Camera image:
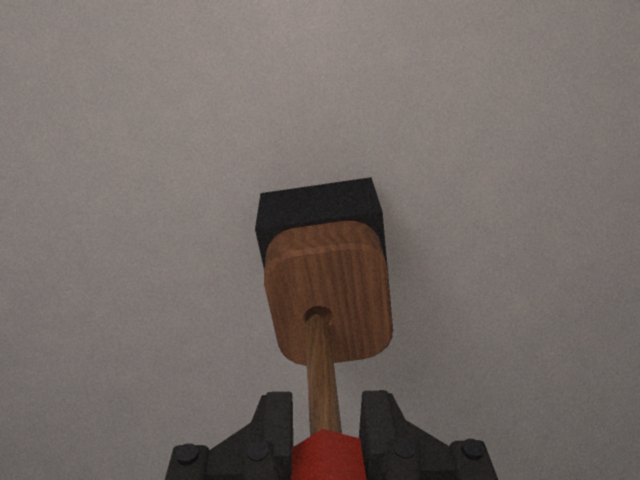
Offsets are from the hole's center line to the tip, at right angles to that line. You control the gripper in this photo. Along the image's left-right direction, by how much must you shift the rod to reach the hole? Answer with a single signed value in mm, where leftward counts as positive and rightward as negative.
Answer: -1 mm
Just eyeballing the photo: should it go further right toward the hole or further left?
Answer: It should go further right.
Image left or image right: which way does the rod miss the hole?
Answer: Image left
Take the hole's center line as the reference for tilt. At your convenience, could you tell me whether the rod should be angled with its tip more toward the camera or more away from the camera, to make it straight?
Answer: Toward
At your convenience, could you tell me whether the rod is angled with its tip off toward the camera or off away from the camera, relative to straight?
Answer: Away
